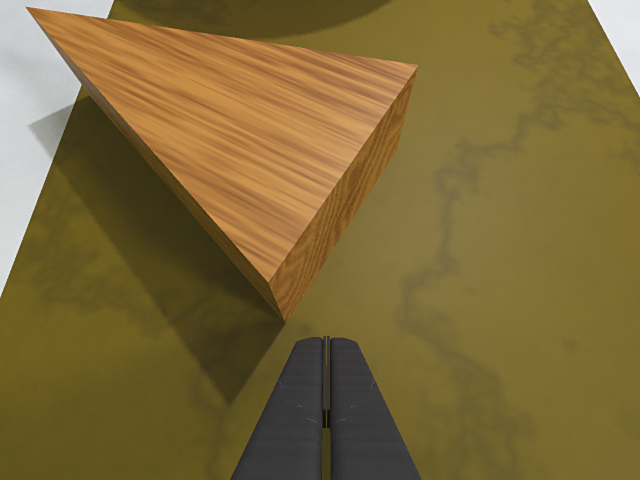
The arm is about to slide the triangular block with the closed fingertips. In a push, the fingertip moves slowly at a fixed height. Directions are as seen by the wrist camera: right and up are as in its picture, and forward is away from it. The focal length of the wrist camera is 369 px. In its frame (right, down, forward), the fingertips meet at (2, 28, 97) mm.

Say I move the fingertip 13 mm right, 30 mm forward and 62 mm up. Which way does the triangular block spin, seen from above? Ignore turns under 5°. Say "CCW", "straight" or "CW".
CCW
